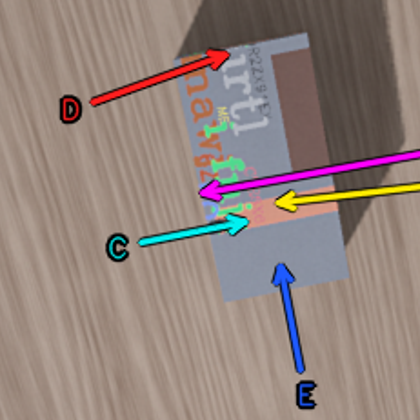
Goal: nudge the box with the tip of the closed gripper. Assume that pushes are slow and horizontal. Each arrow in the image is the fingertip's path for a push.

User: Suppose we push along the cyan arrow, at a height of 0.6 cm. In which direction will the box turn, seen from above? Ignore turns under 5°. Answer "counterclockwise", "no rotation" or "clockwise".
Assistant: counterclockwise
